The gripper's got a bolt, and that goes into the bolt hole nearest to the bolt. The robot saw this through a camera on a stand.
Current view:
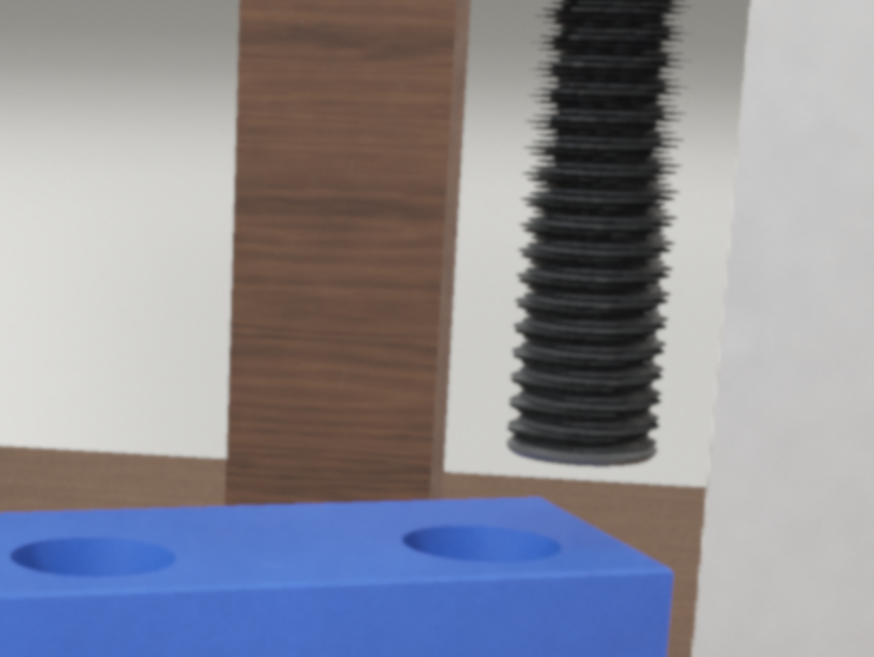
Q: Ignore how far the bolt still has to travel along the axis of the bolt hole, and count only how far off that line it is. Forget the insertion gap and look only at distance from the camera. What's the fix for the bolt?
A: Move it toward the camera.
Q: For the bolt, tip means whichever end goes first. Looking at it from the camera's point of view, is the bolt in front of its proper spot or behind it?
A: behind
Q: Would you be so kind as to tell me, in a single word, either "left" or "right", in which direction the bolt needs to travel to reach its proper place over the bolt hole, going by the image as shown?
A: left
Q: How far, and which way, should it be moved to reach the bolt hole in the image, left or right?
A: 12 mm left
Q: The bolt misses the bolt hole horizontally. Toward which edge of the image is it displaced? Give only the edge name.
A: right
